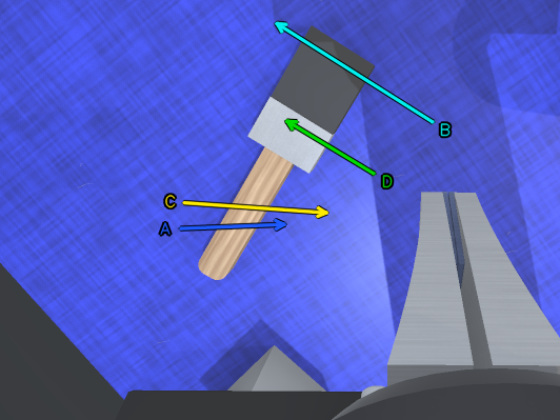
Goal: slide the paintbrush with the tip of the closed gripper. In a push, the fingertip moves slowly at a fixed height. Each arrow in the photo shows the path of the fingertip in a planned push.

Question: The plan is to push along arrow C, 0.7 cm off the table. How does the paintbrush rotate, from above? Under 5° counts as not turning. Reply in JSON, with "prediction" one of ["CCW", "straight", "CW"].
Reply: {"prediction": "CCW"}
